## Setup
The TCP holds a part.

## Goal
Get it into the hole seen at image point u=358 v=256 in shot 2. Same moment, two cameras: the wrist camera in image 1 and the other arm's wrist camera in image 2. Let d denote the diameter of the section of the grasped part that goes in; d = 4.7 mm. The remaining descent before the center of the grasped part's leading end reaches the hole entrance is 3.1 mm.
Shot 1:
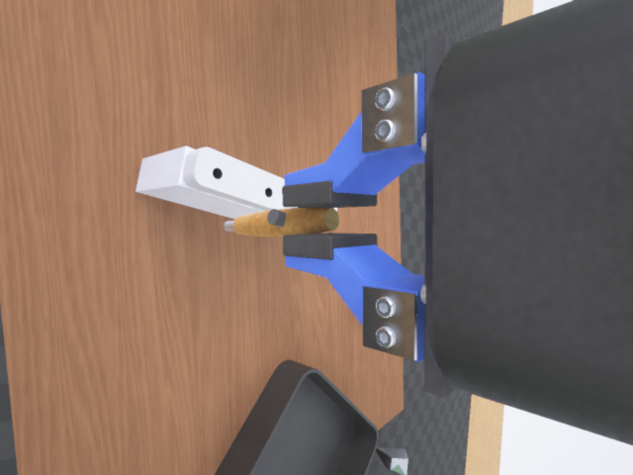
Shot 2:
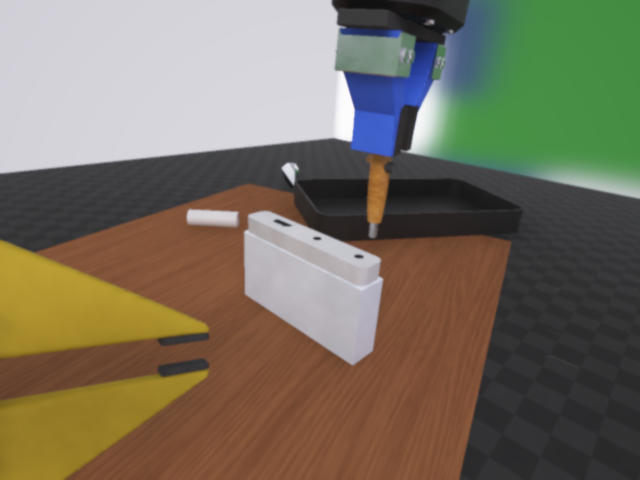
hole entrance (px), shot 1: (217, 173)
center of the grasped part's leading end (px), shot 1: (227, 226)
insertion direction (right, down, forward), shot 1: [-0.74, -0.02, 0.68]
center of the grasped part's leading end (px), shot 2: (372, 236)
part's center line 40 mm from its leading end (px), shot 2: (379, 170)
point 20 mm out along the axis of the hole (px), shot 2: (362, 222)
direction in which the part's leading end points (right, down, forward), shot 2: [-0.04, 0.90, 0.42]
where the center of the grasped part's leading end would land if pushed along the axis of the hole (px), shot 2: (371, 241)
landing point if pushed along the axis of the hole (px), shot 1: (224, 226)
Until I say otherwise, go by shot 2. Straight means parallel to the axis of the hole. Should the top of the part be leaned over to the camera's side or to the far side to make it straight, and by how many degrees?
To the far side, 2 degrees.
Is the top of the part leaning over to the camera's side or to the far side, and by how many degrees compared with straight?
To the camera's side, 2 degrees.
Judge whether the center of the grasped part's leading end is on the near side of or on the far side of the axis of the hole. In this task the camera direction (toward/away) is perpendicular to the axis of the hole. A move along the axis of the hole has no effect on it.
far side
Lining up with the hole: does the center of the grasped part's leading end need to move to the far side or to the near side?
near side
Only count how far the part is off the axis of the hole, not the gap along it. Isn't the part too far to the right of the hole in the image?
Yes
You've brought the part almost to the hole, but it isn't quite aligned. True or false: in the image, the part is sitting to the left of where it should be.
False
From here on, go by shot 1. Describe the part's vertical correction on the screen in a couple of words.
Move it up
